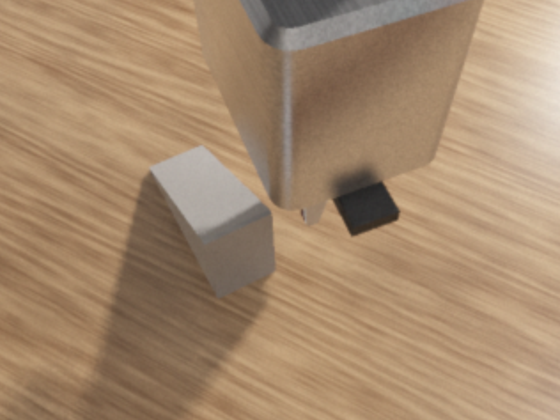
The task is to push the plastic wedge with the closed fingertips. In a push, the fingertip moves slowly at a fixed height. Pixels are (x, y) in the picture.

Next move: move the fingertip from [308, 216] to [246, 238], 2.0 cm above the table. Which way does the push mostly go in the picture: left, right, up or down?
left

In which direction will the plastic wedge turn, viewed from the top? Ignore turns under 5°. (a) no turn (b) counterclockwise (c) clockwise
c
